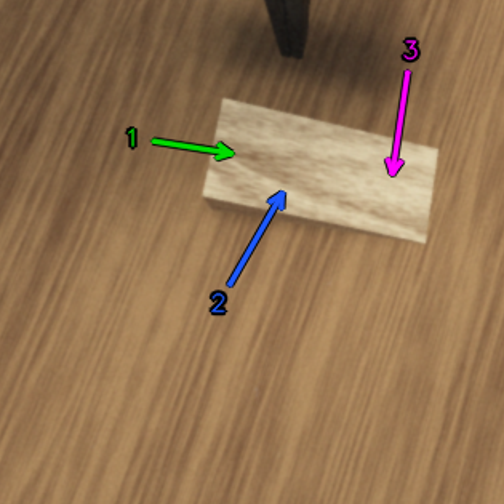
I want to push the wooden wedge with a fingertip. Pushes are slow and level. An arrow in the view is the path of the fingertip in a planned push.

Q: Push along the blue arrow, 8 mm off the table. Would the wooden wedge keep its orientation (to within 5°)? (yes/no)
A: yes
